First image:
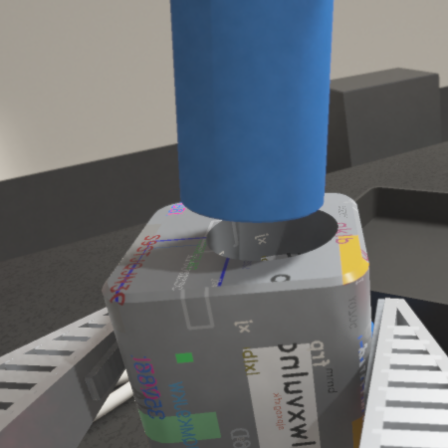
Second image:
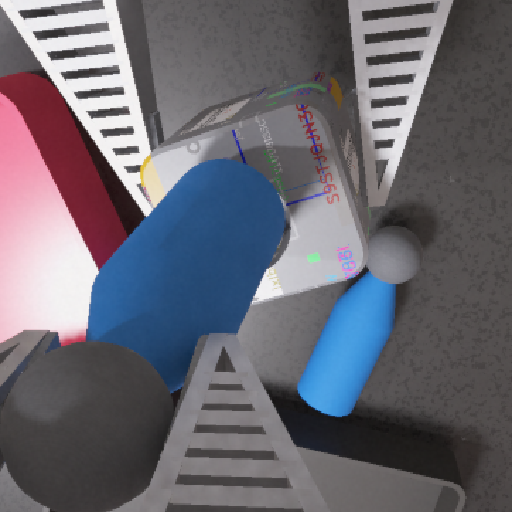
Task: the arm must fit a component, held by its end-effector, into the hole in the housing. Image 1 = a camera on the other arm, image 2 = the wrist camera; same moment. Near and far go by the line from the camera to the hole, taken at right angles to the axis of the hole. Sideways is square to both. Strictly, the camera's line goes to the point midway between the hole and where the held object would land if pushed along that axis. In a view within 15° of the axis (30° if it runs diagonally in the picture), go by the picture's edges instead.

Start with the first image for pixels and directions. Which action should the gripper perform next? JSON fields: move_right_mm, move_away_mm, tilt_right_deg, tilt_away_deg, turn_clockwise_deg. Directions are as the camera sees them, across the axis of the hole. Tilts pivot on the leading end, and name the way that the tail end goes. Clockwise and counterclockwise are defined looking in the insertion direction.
{"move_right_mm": 2.7, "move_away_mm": 4.8, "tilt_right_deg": -7, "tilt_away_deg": -4, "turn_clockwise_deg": 0}
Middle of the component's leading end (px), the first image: [254, 200]
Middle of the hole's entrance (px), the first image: [273, 230]
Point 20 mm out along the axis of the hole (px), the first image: [260, 128]
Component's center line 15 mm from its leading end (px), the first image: [254, 115]
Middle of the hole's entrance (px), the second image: [235, 225]
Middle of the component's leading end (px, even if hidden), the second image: [228, 213]
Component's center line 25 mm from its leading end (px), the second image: [191, 270]
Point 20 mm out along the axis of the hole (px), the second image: [216, 258]
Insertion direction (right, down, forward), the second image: [0.11, -0.37, 0.92]
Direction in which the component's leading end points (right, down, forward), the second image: [0.19, -0.47, 0.86]
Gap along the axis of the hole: 8.3 mm
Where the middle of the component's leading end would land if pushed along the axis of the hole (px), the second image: [235, 202]
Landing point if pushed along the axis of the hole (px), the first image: [260, 242]

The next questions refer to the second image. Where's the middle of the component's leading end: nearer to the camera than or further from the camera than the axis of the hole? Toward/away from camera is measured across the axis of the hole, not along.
Nearer

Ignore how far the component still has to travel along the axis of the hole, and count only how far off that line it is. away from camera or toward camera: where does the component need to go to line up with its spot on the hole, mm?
away from camera, 4.9 mm
